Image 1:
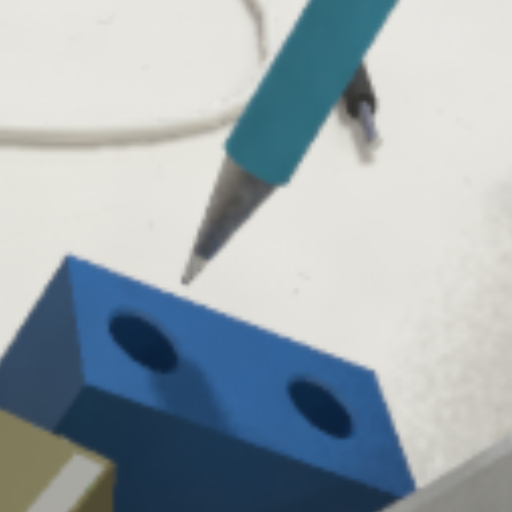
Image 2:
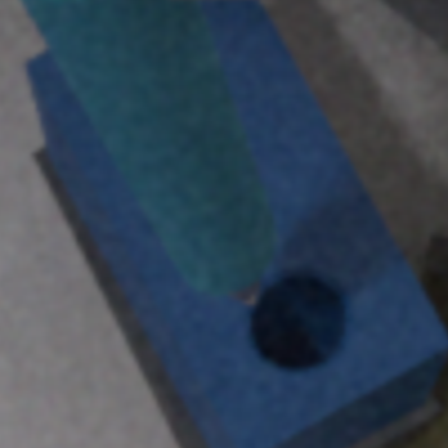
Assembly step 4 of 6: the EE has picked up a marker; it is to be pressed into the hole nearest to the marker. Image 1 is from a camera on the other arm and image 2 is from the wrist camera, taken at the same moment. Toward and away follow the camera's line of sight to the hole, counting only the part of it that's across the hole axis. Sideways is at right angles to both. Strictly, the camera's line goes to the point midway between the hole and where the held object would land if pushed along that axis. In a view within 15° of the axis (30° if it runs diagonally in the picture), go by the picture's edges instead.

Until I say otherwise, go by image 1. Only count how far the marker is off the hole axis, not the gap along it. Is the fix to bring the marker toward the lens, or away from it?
Toward the lens, 7 mm.
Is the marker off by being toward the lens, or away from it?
Away from the lens, 7 mm.
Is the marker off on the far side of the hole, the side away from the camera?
Yes
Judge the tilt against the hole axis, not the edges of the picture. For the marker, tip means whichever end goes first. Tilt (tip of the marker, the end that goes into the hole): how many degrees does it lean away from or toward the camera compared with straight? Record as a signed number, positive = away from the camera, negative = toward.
-8°
